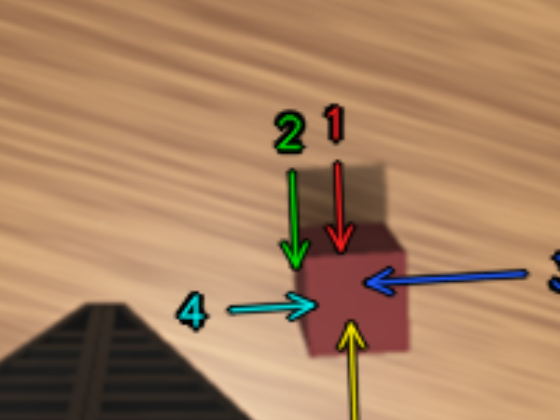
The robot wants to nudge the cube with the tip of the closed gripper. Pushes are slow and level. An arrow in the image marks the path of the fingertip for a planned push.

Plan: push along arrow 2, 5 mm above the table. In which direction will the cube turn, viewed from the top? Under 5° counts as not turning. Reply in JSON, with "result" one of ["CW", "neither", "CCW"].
{"result": "CCW"}
